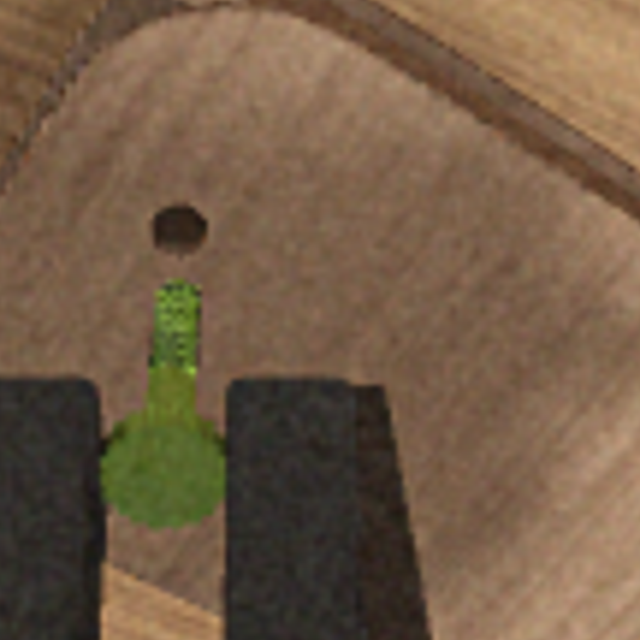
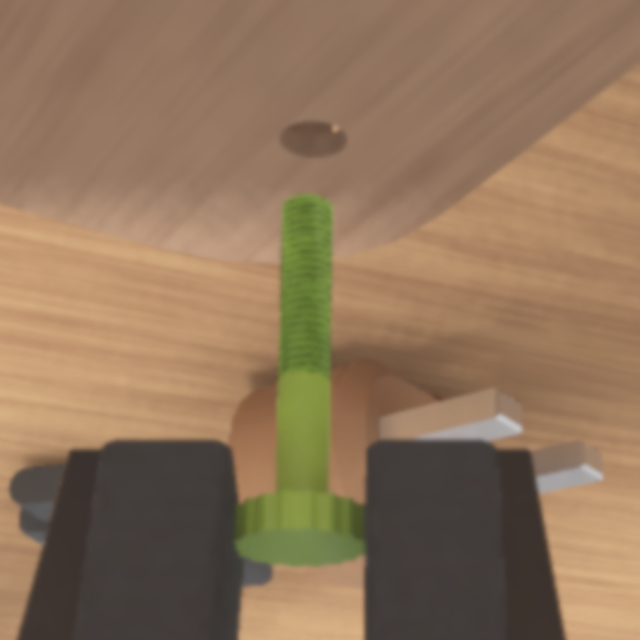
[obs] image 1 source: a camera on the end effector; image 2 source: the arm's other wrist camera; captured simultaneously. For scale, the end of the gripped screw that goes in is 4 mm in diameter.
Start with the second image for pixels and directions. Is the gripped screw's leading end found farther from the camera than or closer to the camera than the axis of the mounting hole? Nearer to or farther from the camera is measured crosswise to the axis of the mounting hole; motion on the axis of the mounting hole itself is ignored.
Closer
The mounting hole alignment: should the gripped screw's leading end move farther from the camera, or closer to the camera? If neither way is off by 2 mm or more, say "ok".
Farther
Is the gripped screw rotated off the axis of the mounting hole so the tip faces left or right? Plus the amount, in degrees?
0°
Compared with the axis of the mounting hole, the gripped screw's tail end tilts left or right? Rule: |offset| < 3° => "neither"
neither
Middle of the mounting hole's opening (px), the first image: [179, 230]
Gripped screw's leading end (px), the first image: [178, 298]
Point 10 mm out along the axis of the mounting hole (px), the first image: [174, 282]
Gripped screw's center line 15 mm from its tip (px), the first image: [171, 390]
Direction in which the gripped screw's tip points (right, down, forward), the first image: [0.00, -0.58, 0.82]
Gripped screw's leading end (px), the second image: [307, 206]
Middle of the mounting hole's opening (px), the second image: [313, 139]
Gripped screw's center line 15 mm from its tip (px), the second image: [304, 389]
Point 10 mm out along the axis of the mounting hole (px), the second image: [311, 253]
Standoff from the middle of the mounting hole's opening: 7.5 mm
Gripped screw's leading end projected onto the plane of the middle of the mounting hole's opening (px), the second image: [309, 119]
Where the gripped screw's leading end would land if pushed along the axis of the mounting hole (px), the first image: [182, 258]
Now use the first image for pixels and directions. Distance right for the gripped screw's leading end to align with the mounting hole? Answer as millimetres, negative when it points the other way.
-0.5
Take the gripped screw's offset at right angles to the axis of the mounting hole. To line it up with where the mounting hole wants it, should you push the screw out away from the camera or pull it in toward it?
Pull in
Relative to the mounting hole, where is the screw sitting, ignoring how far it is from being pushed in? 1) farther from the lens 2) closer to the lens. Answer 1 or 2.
1
